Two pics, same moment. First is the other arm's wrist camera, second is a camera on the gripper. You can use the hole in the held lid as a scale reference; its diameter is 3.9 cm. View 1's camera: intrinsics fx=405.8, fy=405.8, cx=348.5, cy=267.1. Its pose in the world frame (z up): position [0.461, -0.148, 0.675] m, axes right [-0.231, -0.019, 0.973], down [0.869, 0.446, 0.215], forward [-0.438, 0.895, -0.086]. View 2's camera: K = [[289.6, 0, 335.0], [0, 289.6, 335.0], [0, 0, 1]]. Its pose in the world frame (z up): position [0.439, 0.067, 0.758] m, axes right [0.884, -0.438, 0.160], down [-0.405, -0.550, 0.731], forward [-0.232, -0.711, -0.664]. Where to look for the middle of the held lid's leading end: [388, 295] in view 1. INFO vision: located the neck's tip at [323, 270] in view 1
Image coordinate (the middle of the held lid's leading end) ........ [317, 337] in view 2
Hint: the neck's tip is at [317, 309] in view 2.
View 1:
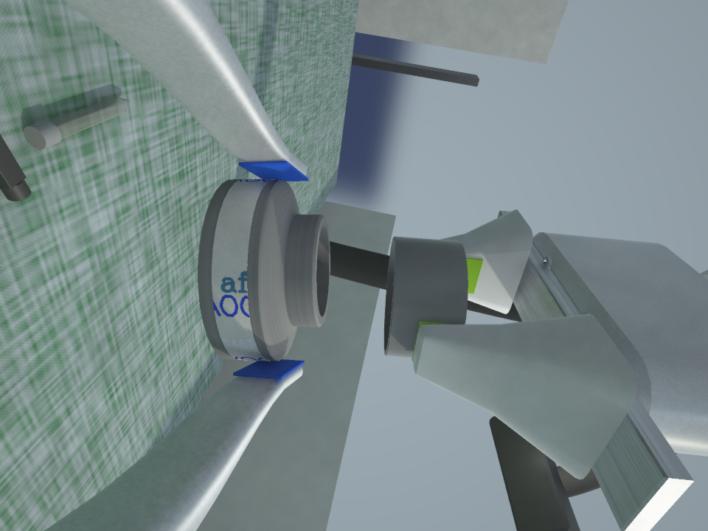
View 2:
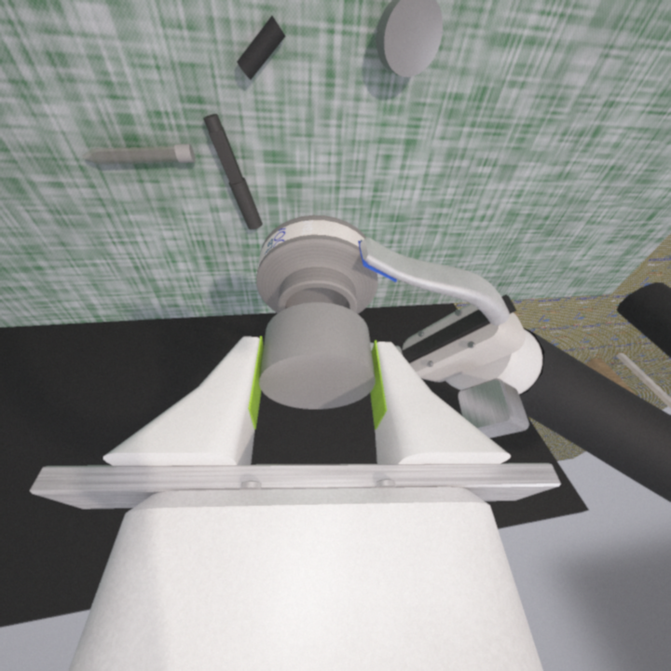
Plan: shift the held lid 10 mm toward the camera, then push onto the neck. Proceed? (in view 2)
No. That move goes the wrong way. Swing the held lid's back end 4° away from the camera, pivoting on its leading end. Shift the held lid 10 mm away from the camera. Then push it straight on.
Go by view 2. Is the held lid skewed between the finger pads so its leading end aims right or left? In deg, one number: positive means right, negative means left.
-1
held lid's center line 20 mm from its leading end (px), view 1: [445, 300]
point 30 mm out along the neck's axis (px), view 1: [411, 272]
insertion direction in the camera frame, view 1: [-1.00, -0.02, 0.08]
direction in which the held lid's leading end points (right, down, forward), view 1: [-1.00, -0.08, 0.04]
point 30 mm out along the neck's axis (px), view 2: [317, 364]
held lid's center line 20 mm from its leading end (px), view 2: [317, 380]
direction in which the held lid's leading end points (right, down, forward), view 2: [-0.04, -0.79, 0.61]
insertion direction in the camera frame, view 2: [-0.03, -0.83, 0.55]
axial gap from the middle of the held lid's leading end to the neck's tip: 23 mm
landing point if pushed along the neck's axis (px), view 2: [317, 295]
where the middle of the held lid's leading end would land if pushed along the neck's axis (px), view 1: [325, 293]
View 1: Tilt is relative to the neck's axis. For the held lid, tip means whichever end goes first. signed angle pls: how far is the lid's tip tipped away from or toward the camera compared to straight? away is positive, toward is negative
-2°
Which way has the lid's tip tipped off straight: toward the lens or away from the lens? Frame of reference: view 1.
Toward the lens, by 2°.
